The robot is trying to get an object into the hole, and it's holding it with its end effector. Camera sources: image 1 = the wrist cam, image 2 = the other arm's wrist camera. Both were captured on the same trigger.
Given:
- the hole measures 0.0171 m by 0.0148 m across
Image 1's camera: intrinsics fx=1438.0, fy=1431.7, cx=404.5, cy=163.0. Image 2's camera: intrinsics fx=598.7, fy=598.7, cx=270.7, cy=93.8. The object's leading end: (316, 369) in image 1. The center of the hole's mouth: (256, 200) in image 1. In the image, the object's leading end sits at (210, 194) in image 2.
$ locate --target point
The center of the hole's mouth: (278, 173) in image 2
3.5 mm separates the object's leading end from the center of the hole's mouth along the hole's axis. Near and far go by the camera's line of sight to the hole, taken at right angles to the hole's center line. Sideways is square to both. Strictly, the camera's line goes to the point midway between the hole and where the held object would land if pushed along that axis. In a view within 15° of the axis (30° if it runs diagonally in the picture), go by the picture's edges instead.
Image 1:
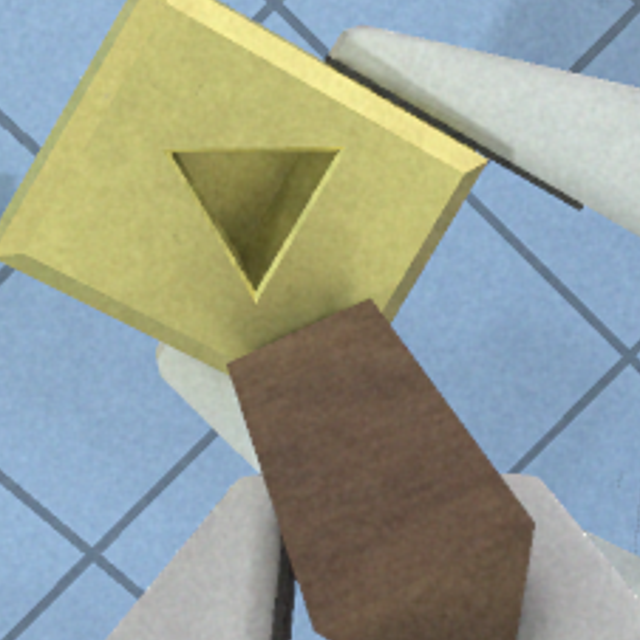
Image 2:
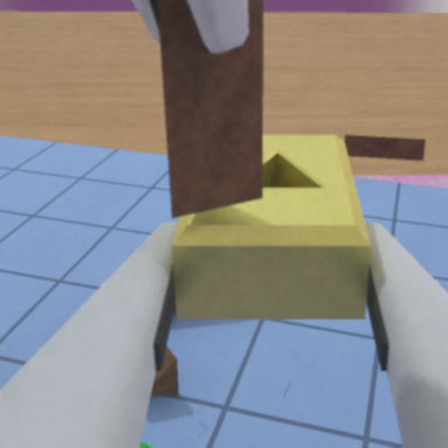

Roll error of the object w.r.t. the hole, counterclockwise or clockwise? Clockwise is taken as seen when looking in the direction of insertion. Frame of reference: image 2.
counterclockwise
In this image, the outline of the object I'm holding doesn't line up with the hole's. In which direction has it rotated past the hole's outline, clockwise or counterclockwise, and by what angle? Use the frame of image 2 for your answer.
Counterclockwise, 23.1°.
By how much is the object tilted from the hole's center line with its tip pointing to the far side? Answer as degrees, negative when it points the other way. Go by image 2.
0.2
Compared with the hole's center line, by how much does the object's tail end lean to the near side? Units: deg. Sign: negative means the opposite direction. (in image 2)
0.2
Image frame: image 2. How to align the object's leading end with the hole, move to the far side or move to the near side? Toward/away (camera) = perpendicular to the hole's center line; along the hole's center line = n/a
far side
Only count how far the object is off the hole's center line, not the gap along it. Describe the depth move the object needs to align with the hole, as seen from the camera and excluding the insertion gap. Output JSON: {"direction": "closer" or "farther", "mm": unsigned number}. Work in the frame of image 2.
{"direction": "farther", "mm": 13.0}
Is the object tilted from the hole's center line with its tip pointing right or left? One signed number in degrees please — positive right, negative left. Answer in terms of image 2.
-0.3
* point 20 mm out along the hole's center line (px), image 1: (283, 248)
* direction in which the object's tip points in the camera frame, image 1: [-0.22, -0.19, 0.96]
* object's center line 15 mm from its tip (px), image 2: (207, 115)
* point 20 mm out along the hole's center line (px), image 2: (278, 78)
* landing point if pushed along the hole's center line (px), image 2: (210, 211)
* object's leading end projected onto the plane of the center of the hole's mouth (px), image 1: (310, 358)
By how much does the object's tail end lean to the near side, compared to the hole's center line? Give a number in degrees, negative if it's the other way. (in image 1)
0.0
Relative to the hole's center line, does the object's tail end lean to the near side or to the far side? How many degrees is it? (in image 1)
0.0°
